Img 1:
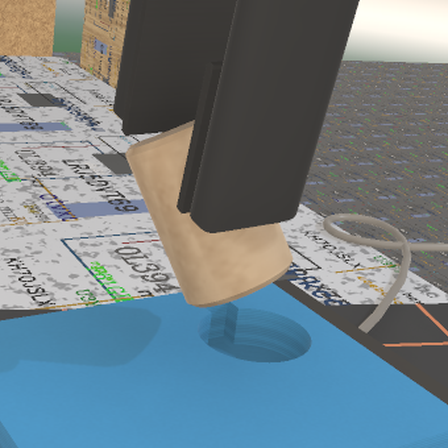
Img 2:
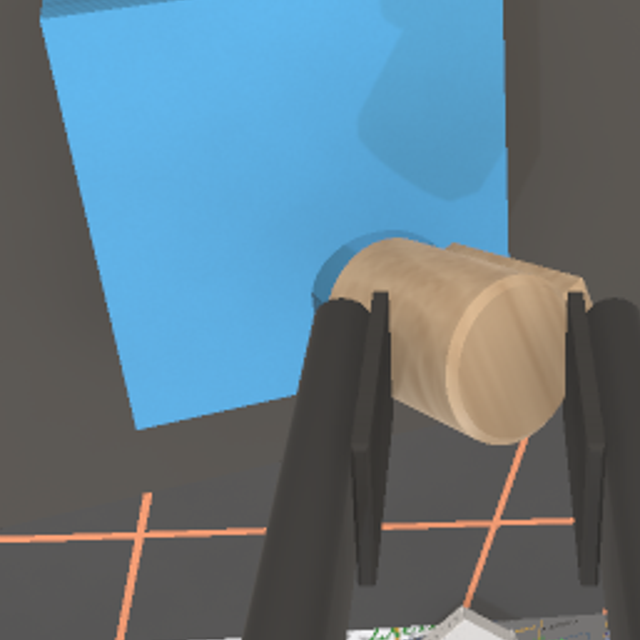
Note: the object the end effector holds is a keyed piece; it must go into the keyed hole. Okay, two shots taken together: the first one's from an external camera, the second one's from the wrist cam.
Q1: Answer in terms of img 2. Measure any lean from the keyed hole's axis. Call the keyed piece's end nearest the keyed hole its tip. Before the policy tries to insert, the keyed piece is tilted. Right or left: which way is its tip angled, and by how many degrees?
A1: Left, 26 degrees

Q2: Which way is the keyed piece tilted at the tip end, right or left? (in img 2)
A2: Left

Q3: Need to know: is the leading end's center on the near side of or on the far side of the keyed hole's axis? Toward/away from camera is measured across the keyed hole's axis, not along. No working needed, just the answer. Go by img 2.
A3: Near side

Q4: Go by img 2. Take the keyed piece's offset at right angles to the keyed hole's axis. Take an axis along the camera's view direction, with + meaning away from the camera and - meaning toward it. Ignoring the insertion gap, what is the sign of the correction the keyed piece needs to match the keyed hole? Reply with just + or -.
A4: +

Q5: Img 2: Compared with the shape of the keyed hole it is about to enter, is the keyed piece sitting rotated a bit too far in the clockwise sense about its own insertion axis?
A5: No

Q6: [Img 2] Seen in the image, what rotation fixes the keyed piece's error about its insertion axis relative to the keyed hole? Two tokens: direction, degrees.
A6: clockwise 13

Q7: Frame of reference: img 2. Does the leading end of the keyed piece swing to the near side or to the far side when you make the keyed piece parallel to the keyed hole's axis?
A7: Near side

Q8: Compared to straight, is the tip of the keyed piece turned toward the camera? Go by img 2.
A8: No
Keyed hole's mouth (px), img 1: (254, 333)
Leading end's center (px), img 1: (241, 283)
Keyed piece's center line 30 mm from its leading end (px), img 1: (186, 148)
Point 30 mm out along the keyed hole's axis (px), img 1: (273, 201)
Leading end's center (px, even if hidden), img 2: (386, 309)
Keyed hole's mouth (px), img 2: (381, 288)
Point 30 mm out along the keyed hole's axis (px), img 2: (421, 409)
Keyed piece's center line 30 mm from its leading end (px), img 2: (500, 353)
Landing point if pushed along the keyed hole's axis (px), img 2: (370, 261)
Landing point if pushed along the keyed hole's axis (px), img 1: (233, 342)

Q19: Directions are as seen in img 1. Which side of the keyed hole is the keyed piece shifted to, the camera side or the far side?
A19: The camera side, 5.1 mm.

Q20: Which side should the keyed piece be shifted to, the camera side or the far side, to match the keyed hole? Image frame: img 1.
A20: The far side, 5.1 mm.
